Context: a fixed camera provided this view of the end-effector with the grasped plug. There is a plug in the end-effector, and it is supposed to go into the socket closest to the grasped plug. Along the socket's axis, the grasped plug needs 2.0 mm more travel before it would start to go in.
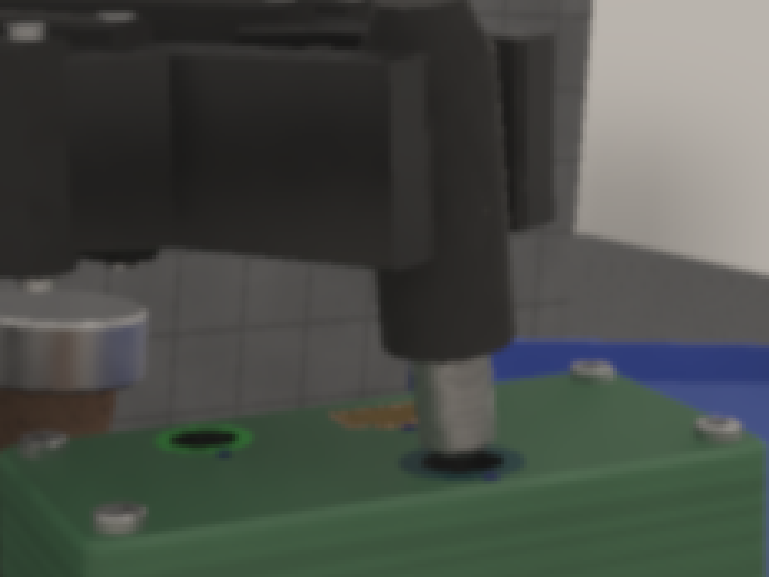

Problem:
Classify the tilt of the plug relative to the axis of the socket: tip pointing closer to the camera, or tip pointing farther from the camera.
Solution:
Farther
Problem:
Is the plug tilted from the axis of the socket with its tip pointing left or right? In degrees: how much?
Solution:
Right, 4°
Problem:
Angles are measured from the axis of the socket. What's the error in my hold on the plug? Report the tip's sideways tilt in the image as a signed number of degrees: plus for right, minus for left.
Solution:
4°
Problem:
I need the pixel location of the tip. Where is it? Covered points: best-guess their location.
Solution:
(458, 447)
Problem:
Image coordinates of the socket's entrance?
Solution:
(462, 461)
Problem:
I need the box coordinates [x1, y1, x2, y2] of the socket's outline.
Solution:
[420, 449, 504, 474]
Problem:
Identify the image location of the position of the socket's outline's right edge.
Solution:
(504, 461)
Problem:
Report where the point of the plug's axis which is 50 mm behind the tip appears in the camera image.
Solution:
(424, 43)
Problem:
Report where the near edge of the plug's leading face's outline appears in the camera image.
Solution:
(458, 458)
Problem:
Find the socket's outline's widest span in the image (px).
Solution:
84 px
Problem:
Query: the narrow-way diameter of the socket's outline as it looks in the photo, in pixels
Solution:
24 px
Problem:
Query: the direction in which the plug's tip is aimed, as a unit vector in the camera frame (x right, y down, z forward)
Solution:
[0.08, 0.96, 0.27]
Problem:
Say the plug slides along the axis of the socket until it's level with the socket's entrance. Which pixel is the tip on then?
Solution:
(458, 463)
